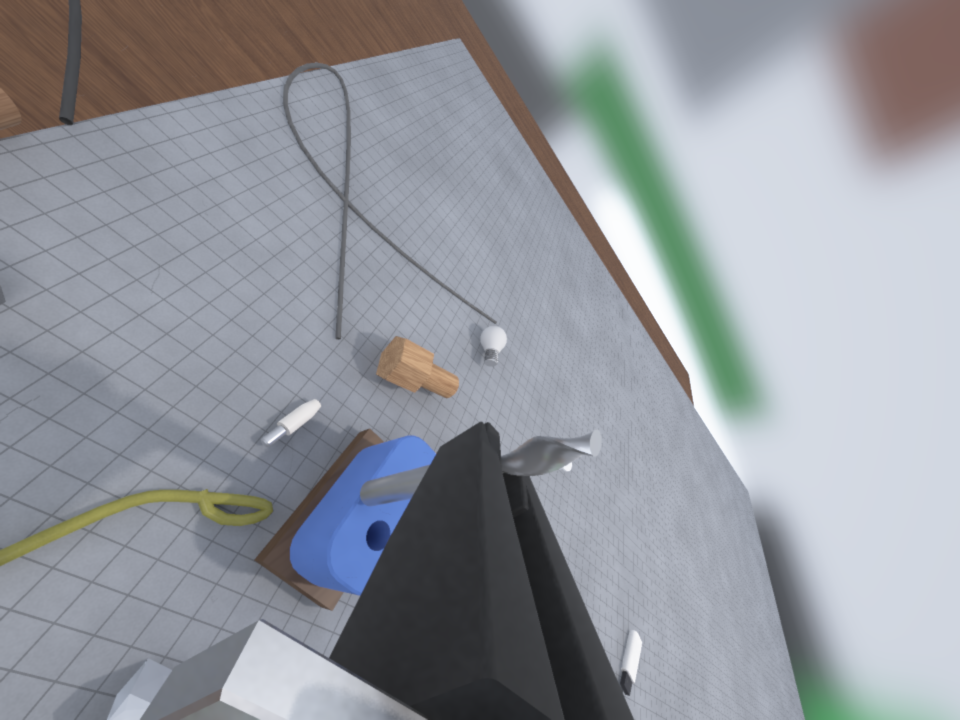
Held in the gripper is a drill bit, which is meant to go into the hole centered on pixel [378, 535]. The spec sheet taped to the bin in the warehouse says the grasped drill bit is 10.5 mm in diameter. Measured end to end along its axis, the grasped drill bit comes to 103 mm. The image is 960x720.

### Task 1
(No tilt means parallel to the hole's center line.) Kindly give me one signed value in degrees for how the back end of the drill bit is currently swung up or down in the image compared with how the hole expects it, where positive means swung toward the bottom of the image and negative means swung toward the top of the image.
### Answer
-3°

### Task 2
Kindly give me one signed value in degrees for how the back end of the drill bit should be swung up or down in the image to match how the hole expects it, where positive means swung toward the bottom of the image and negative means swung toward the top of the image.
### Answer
+3°

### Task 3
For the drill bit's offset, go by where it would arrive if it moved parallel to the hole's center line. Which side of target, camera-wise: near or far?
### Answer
Near.

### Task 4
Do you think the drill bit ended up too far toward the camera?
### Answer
Yes

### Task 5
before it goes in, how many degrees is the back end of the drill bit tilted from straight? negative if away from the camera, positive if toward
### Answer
-2°

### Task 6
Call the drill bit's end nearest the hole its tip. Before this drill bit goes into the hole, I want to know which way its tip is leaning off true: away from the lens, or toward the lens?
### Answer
Toward the lens

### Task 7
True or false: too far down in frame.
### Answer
False

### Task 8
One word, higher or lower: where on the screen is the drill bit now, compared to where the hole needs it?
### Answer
higher
